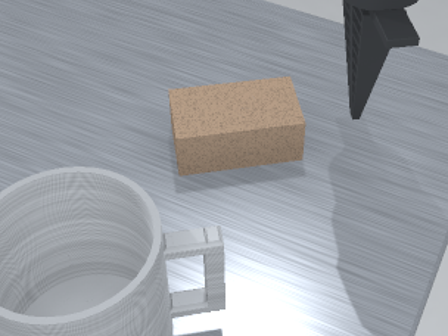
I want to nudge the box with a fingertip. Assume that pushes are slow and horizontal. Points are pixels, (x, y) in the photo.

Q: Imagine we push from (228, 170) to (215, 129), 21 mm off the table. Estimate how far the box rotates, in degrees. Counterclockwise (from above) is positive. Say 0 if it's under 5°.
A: -20
